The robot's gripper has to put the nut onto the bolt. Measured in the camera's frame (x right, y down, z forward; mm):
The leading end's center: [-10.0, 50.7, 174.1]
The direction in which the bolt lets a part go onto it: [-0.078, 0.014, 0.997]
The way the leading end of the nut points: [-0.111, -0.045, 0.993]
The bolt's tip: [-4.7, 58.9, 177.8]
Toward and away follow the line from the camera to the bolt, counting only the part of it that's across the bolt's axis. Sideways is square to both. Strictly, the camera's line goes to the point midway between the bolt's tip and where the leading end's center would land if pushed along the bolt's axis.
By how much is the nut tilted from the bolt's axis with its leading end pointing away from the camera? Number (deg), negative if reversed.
-3.6
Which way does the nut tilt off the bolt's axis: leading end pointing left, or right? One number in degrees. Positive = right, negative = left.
-1.5
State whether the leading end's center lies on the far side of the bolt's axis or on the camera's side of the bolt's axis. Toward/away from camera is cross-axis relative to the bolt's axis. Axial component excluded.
Camera's side
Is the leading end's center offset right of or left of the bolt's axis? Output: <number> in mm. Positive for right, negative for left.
-4.6
